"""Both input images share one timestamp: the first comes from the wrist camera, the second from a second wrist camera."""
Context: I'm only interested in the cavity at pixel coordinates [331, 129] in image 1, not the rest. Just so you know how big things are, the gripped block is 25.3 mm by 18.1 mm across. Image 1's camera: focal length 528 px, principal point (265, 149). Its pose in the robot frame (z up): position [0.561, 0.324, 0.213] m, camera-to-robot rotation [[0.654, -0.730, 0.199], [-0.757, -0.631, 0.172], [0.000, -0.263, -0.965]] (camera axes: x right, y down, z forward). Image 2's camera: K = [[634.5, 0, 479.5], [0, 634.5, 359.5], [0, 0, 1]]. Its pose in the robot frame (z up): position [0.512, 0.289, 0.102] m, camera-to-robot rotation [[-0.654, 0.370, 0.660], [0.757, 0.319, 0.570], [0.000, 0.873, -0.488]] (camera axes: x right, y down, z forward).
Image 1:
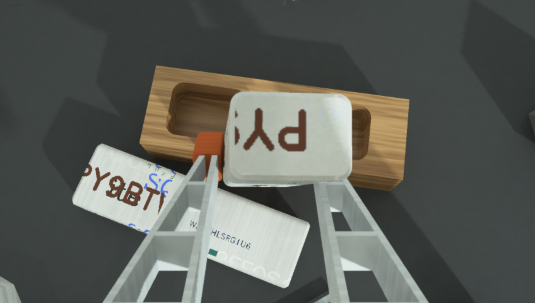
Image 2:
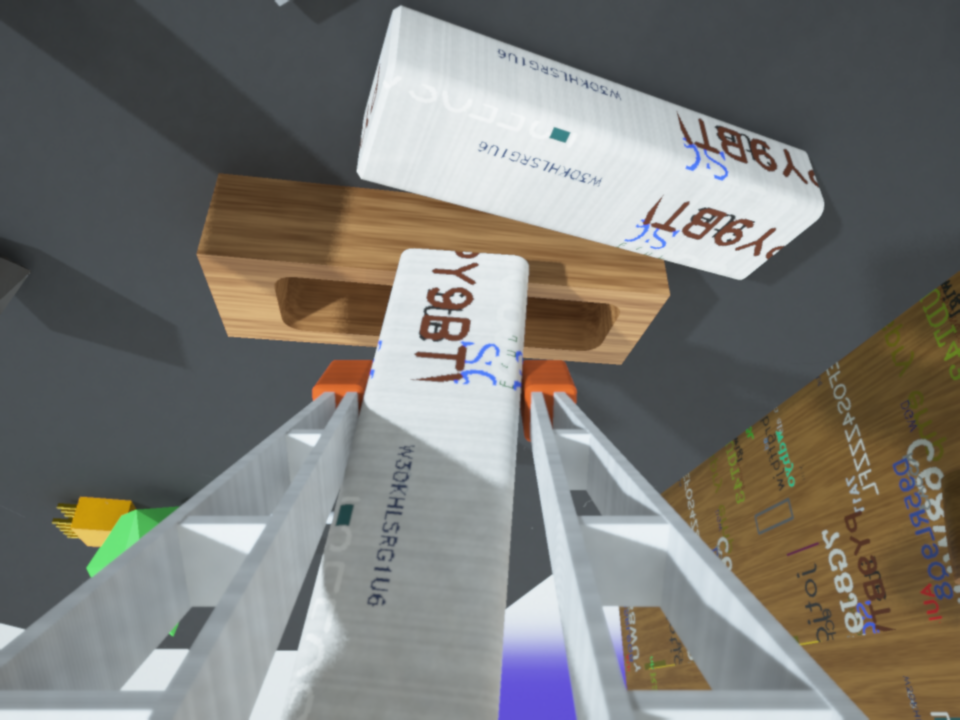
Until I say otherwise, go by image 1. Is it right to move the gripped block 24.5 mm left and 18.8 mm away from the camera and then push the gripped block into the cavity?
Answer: Not yet. That move goes the wrong way. Tilt the gripped block's back end 7.4 degrees left and 9.0 degrees away from the camera, pivoting on its tip. Roll it 8.3 degrees clockwise, as seen from its back end. Shift the gripped block 24.5 mm right and 18.8 mm away from the camera. Then guide it straight in.
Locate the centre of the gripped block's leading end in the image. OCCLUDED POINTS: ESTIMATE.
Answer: (257, 161)
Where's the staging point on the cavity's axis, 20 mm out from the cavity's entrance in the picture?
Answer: (338, 111)
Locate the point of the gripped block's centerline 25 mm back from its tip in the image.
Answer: (264, 157)
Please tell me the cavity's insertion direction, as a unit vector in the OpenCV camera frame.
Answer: [0.00, 0.26, 0.96]
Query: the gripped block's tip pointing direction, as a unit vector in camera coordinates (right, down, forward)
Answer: [-0.09, 0.09, 0.99]
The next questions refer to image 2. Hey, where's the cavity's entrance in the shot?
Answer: (343, 309)
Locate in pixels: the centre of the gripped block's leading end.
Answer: (465, 282)
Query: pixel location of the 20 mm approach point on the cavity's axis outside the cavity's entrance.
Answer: (333, 388)
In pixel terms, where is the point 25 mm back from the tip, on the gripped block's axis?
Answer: (450, 378)
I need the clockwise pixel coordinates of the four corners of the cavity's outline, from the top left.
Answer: (271, 275), (409, 286), (405, 338), (284, 329)
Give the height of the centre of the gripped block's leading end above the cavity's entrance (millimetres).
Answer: 2.6
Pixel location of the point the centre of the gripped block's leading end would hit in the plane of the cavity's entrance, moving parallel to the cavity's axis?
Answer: (465, 272)
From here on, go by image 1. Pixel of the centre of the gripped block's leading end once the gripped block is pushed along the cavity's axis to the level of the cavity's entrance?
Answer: (258, 163)
